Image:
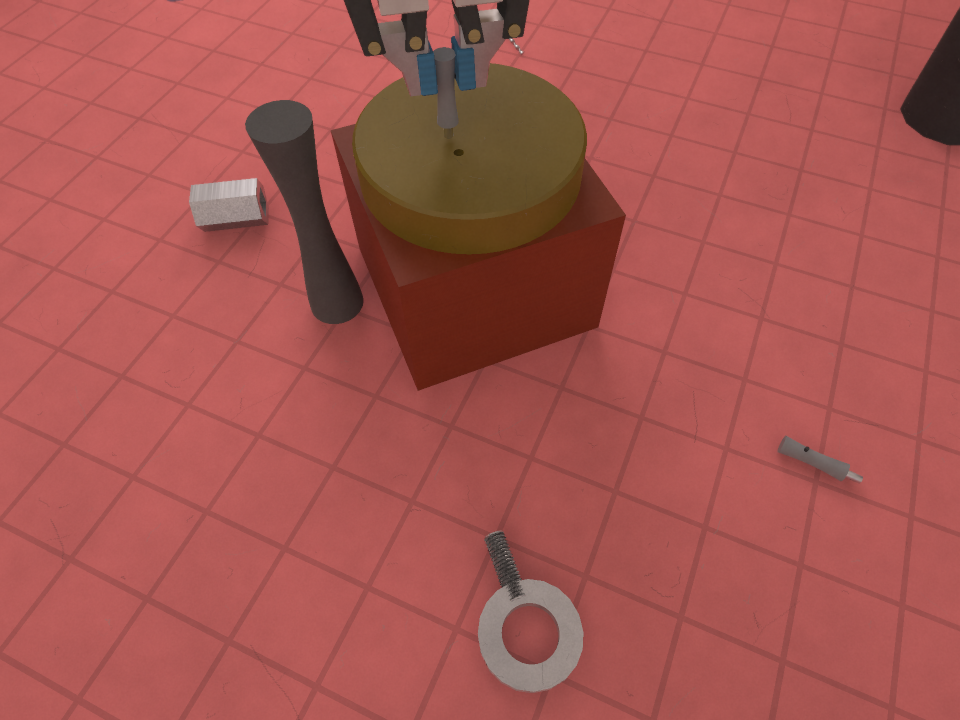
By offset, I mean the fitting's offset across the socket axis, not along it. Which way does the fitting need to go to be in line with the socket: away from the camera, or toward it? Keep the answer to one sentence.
It needs to go toward the camera.
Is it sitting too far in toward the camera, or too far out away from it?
Too far out away from it
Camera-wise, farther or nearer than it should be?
Farther
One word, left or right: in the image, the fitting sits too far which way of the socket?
left
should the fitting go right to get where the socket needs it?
yes
